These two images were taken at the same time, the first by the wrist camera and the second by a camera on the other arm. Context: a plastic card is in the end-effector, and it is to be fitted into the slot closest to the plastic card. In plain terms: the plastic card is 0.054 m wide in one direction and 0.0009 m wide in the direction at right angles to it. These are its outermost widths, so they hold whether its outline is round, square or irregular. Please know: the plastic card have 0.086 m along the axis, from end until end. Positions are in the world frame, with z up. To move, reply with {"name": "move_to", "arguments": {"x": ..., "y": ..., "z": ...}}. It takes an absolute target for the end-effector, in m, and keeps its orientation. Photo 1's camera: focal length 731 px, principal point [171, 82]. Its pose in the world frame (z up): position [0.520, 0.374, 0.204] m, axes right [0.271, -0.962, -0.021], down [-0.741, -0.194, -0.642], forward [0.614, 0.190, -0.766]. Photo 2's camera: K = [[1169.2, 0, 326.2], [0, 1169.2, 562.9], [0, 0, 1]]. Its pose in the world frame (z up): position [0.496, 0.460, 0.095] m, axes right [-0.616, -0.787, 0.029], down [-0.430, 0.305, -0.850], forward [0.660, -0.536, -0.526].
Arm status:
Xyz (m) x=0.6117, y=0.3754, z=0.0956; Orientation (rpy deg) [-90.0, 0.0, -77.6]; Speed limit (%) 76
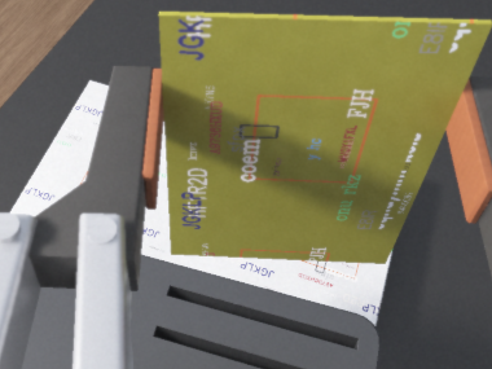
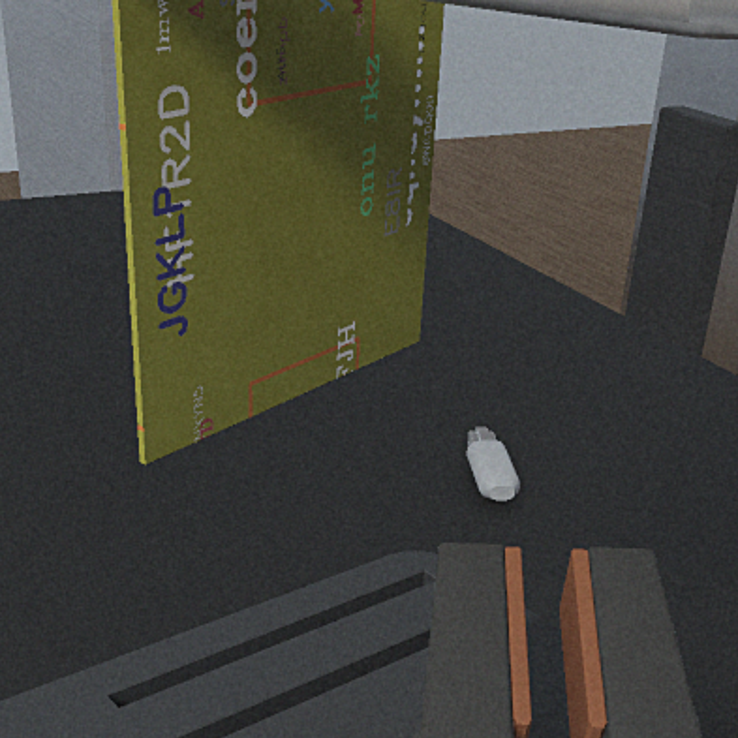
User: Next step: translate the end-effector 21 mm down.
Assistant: {"name": "move_to", "arguments": {"x": 0.6117, "y": 0.3754, "z": 0.0746}}
